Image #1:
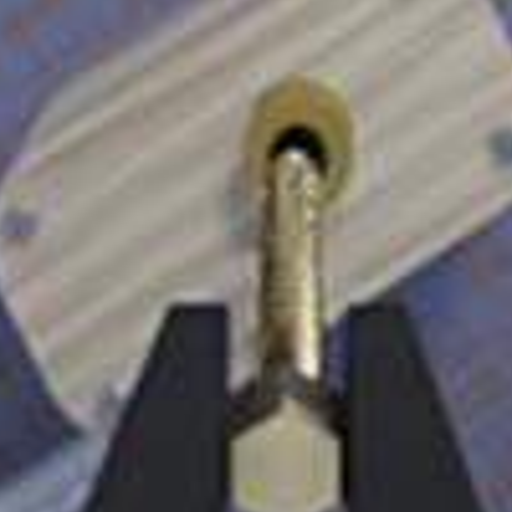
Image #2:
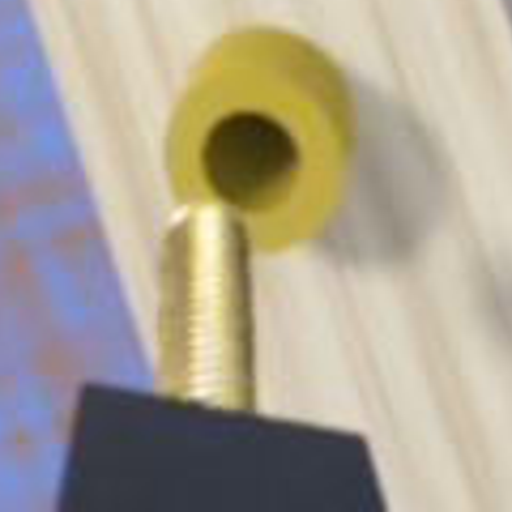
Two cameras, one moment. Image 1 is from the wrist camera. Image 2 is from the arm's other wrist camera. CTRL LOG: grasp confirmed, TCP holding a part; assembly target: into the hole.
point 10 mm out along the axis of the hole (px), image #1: [297, 192]
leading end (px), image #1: [291, 181]
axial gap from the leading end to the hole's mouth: 10 mm
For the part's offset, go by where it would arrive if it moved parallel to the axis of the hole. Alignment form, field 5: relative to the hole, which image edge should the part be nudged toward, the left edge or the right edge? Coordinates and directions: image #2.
Right edge
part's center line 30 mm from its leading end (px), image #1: [287, 388]
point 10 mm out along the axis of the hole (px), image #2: [224, 240]
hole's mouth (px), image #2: [251, 161]
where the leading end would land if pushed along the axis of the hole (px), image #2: [235, 167]
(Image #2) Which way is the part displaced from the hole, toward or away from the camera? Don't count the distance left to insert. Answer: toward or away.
away
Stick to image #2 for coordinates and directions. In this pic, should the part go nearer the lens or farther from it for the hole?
Nearer
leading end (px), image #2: [207, 244]
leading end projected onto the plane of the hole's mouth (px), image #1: [292, 147]
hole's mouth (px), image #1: [298, 157]
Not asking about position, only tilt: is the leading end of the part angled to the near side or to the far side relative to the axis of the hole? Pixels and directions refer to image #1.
near side
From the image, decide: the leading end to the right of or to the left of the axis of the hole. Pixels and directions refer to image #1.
left
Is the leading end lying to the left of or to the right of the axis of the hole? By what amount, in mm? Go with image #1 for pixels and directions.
left, 1 mm
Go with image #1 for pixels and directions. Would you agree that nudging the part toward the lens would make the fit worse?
Yes
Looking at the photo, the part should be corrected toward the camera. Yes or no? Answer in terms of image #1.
No
